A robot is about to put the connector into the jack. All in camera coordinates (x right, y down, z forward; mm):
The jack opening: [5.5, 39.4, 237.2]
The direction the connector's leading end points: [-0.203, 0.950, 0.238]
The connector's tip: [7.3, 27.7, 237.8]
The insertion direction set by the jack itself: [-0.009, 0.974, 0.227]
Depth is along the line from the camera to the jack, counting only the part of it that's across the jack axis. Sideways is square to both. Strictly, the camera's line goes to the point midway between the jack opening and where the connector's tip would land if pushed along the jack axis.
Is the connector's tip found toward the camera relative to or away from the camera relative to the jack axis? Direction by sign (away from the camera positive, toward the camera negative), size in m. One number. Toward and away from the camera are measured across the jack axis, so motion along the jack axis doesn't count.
0.0033

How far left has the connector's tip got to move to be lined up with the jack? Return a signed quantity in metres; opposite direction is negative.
0.0016

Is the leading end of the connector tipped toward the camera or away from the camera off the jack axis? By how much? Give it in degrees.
away, 1 degree

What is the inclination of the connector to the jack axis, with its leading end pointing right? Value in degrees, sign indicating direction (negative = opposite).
-11
